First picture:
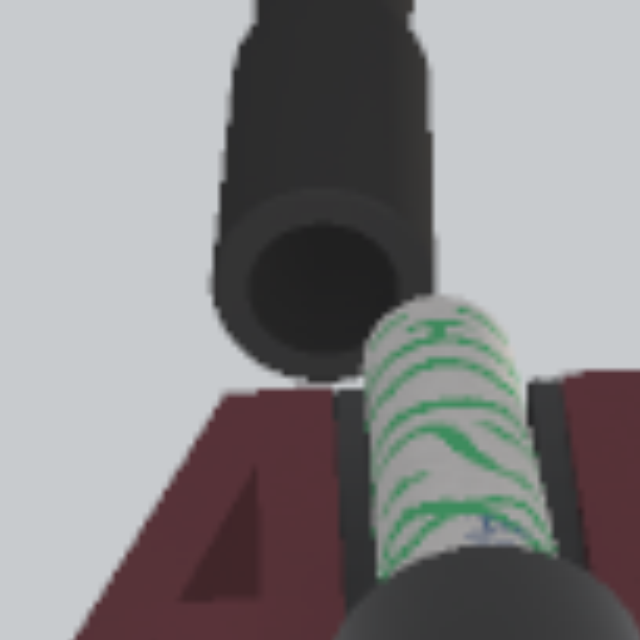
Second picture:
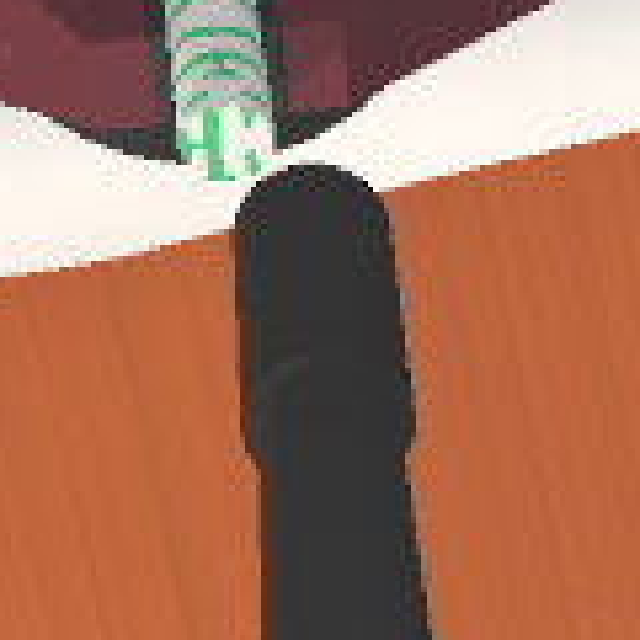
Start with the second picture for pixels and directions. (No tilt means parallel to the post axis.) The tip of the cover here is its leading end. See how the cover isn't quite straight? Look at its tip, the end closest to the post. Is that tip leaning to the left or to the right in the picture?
Right
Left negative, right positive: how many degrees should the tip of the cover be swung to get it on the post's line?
-2°
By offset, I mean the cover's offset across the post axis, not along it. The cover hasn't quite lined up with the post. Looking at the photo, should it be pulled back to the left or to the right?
It should be pulled back to the left.
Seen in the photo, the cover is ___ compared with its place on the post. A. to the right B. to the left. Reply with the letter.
A
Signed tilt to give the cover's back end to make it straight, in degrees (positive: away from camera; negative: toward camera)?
+11°
